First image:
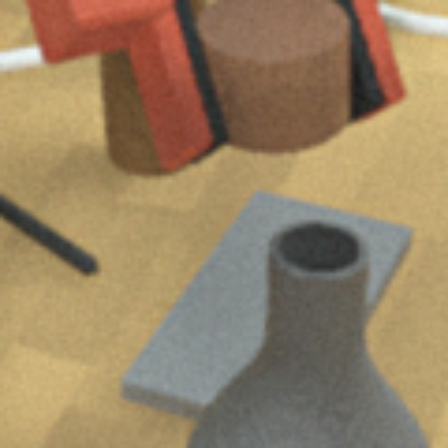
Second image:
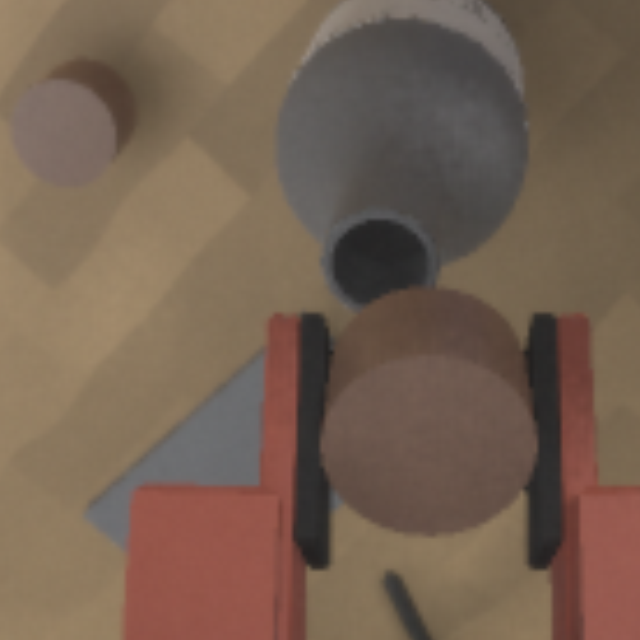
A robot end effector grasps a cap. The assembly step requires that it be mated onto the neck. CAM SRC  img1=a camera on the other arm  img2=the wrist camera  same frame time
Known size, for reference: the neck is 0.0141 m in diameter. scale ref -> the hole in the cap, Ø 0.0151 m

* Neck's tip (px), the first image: (319, 248)
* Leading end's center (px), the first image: (274, 115)
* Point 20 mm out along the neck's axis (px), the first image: (324, 124)
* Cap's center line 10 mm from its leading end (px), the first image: (272, 49)
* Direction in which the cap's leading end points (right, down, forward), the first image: [0.06, 0.91, 0.41]
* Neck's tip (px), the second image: (380, 265)
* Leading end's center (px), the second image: (428, 373)
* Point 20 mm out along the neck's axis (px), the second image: (365, 346)
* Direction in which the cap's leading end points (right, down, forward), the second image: [-0.01, -0.38, 0.93]
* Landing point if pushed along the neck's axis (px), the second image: (435, 282)
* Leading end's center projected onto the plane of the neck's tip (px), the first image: (270, 250)
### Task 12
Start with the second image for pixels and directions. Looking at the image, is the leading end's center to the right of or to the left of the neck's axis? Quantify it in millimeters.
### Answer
Right, 7 mm
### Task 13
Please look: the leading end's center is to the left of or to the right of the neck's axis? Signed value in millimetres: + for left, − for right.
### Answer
-7
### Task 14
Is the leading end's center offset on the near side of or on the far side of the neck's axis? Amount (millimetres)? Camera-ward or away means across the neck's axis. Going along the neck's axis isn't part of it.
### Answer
Far side, 1 mm
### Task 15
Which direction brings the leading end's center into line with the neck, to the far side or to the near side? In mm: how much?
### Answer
Near side, 1 mm
